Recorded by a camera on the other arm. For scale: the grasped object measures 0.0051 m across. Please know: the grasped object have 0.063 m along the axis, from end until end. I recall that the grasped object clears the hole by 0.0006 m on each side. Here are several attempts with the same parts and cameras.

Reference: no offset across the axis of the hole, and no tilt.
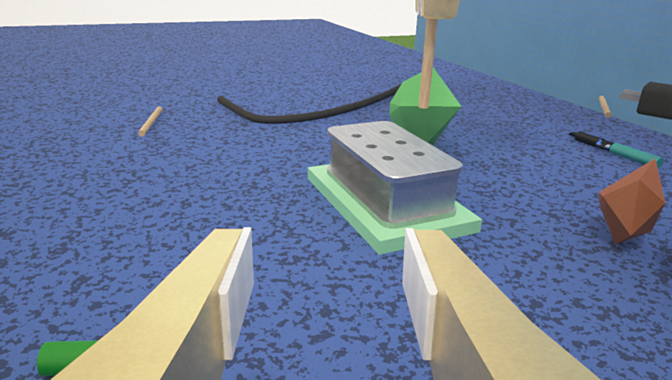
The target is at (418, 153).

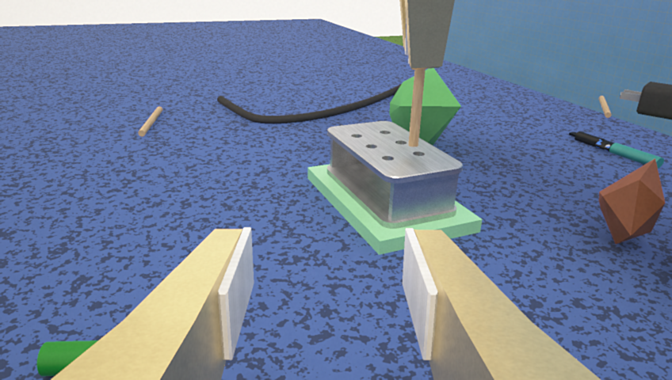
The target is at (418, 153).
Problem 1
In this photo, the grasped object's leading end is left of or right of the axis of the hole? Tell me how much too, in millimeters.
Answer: 3.2 mm left
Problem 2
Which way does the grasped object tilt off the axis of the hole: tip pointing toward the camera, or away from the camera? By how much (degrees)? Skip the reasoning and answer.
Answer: 1.5° toward
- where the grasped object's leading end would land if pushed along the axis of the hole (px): (412, 153)
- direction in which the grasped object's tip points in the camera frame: [-0.02, 0.92, 0.40]

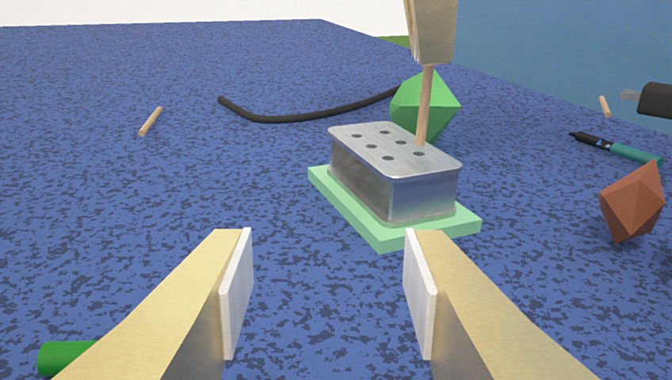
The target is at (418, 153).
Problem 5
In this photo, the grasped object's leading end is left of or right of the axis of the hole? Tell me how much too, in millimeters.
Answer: 0.0 mm
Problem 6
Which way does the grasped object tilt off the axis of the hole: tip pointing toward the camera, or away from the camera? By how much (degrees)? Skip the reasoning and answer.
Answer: 2.9° away
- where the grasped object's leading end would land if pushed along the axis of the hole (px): (418, 153)
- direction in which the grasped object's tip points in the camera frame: [-0.03, 0.88, 0.47]

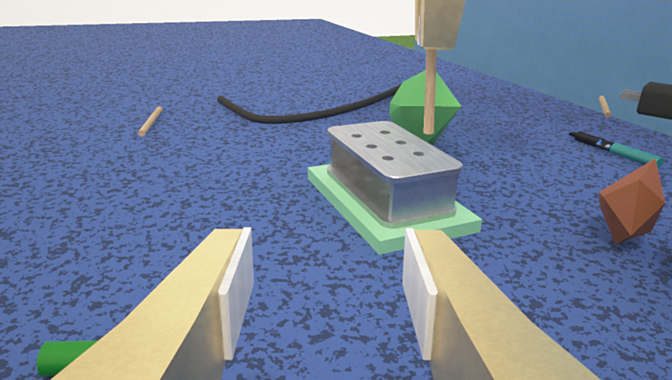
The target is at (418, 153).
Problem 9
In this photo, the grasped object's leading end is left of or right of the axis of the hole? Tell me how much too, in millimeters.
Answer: 3.9 mm right
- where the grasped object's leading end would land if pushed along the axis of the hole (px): (426, 153)
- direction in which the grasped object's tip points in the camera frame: [0.04, 0.91, 0.42]

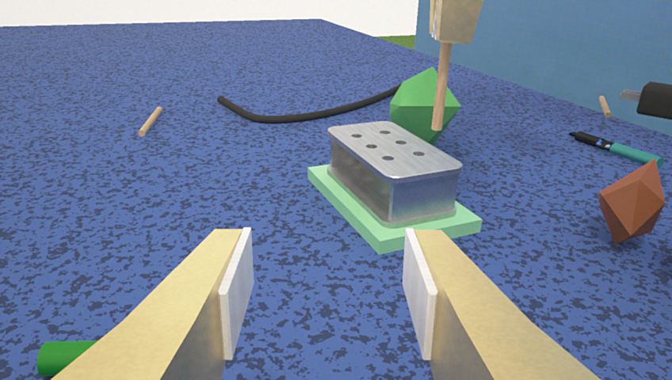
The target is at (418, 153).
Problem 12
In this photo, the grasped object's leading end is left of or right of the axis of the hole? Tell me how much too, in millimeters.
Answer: 7.5 mm right
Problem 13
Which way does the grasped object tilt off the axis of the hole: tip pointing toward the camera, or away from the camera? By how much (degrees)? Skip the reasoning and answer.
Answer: 1.1° away
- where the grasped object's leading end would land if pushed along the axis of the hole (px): (433, 158)
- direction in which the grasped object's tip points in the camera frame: [-0.02, 0.90, 0.44]

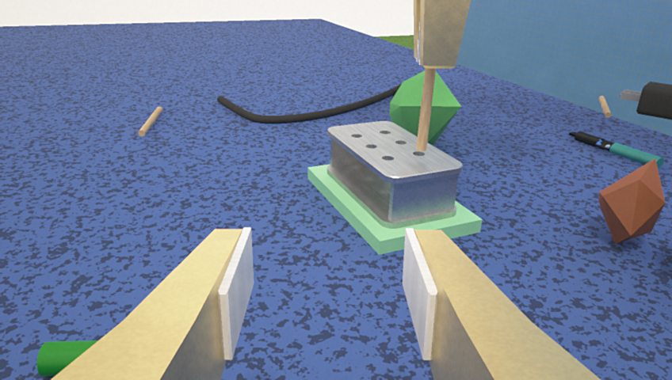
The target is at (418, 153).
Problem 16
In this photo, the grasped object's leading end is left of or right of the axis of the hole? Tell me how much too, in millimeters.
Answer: 1.0 mm right
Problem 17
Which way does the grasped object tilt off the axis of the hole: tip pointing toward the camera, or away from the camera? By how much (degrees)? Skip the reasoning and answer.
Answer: 3.9° away
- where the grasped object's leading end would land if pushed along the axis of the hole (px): (420, 159)
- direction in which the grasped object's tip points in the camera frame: [-0.02, 0.87, 0.49]
